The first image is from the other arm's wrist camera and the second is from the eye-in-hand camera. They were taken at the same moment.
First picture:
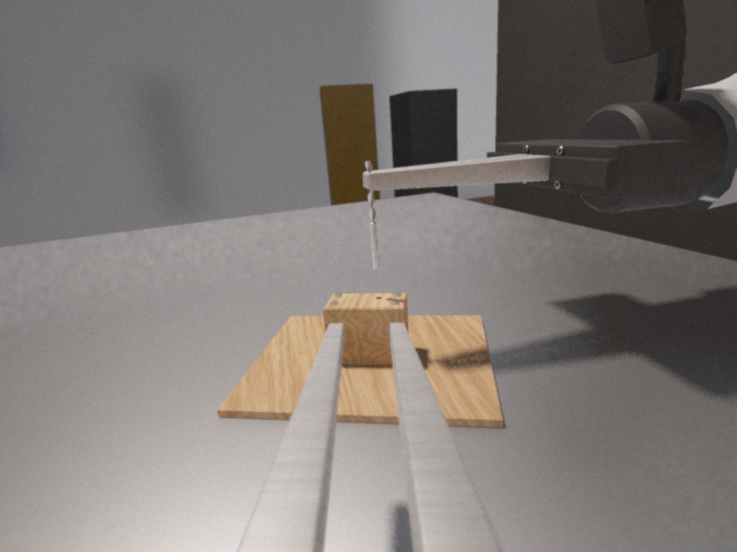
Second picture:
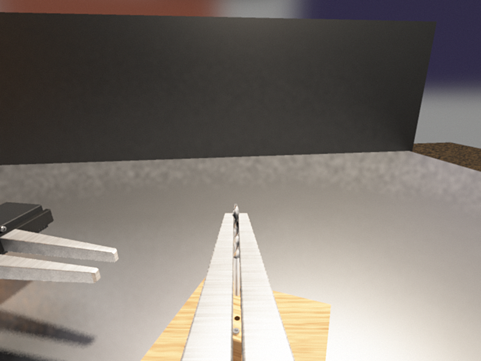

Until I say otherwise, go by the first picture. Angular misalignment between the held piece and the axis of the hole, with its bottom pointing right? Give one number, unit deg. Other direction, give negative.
0.1

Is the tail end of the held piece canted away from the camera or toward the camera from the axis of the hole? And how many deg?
0.1 degrees toward
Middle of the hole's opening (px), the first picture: (378, 298)
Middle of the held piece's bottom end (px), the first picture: (376, 268)
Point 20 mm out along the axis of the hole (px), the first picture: (376, 266)
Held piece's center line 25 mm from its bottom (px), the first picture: (373, 226)
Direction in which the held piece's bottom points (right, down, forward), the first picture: [0.07, 0.95, 0.32]
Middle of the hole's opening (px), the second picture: (237, 318)
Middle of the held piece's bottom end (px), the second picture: (237, 294)
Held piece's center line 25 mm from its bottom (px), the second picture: (236, 260)
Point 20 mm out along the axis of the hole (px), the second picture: (236, 292)
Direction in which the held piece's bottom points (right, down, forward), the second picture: [0.01, 0.95, 0.31]
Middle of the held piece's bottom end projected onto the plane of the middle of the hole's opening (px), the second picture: (237, 318)
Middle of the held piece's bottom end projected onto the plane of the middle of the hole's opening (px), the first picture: (378, 298)
